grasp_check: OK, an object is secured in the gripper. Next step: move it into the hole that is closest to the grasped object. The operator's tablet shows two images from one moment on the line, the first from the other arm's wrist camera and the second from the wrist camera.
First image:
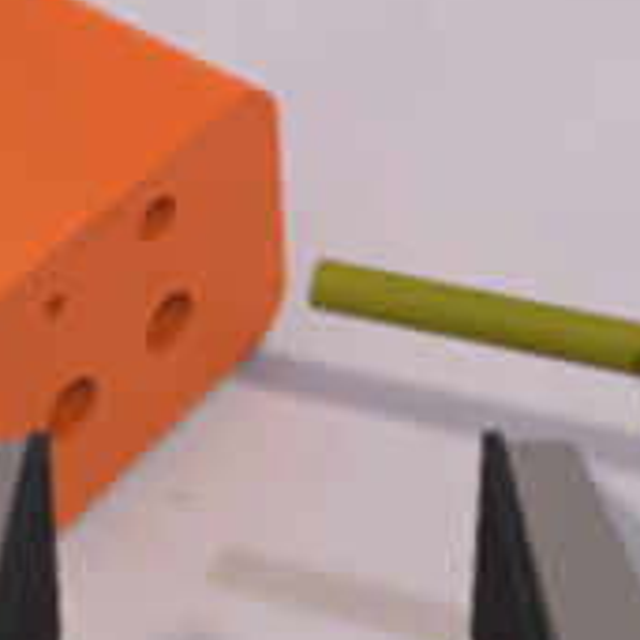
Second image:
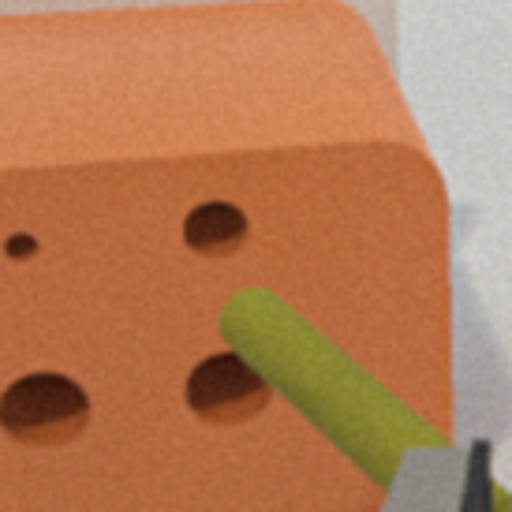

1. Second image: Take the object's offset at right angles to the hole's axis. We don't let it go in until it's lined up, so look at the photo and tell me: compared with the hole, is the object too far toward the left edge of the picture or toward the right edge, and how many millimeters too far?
Toward the right edge, 2.0 mm
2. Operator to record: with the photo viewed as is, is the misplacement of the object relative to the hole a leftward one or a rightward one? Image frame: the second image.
Rightward
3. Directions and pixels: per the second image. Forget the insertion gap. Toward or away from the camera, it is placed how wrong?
Too much toward the camera
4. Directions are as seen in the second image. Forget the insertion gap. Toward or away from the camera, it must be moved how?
Away from the camera
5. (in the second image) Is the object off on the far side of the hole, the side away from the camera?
No
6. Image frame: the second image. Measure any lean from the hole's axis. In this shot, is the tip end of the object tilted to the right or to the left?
It's tilted to the left.
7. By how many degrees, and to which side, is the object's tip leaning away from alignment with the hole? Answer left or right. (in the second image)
20.1 degrees, left
